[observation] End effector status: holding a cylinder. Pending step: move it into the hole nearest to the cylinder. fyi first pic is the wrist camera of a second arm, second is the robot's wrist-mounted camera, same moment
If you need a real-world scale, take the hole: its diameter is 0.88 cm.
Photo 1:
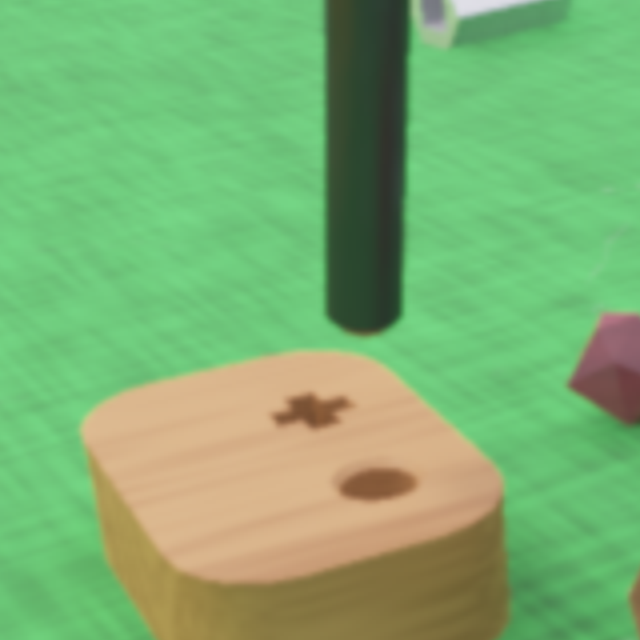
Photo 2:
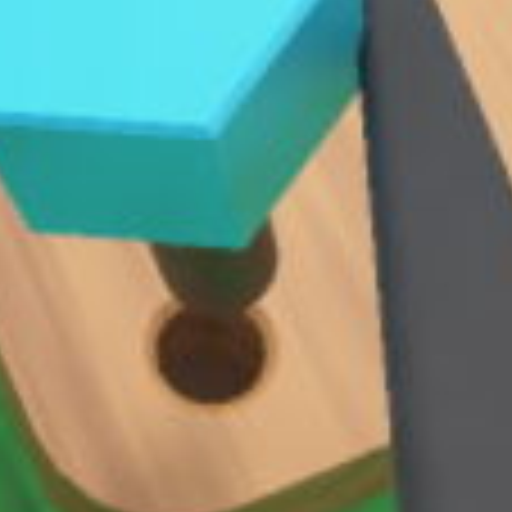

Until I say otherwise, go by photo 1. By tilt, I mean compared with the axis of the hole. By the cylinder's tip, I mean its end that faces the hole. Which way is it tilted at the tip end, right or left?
left
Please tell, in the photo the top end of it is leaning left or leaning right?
right
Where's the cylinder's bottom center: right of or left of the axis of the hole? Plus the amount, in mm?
0.0 mm
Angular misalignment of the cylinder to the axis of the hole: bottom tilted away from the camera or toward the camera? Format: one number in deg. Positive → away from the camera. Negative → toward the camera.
7
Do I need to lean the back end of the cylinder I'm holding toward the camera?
No.
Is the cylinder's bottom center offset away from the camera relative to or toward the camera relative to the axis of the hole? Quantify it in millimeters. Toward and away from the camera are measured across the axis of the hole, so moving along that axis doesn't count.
0.0 mm
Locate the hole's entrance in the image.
(378, 478)
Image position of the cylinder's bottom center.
(363, 324)
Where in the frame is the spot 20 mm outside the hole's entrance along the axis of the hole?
(362, 314)
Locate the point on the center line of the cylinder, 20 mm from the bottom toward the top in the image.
(365, 151)
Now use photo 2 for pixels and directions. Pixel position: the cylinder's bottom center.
(220, 263)
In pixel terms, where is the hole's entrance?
(211, 348)
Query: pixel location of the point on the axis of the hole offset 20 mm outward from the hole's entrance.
(220, 256)
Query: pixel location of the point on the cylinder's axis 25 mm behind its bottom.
(185, 157)
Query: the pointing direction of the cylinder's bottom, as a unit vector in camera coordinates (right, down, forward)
[0.12, 0.33, 0.94]
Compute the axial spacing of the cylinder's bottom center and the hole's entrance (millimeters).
18.8 mm
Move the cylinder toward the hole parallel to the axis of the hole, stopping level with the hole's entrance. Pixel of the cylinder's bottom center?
(211, 348)
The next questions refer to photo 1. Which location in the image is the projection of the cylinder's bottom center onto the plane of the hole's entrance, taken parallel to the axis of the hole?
(378, 478)
